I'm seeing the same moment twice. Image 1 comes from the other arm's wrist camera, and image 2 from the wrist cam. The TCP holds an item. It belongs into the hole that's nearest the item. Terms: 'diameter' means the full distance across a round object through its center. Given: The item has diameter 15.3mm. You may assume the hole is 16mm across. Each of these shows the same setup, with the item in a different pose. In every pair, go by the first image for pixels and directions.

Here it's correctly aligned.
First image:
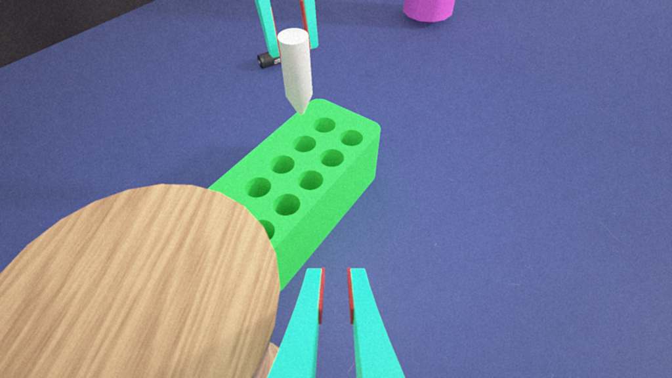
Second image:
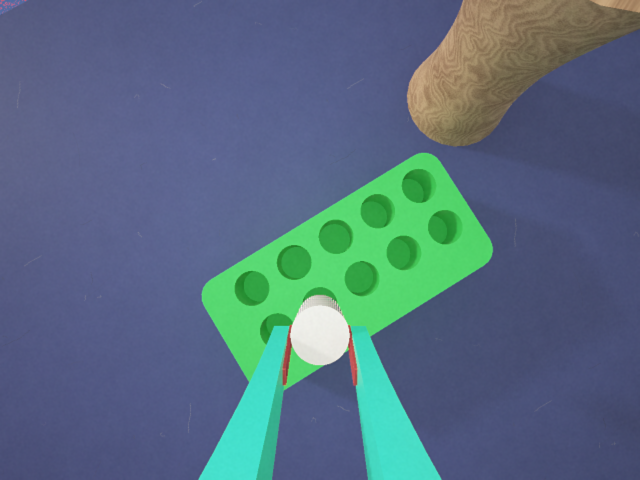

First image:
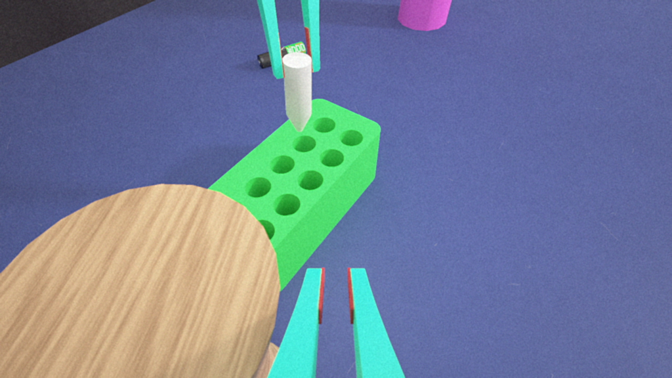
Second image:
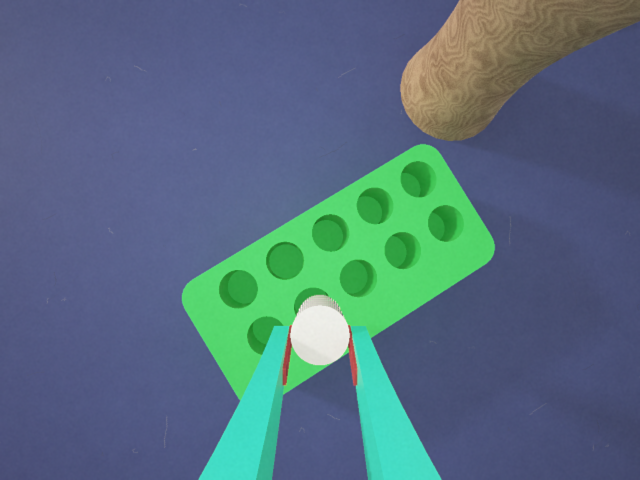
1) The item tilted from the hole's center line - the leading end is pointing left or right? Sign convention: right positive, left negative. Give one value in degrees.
-4
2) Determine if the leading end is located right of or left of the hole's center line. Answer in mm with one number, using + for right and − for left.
-2.2
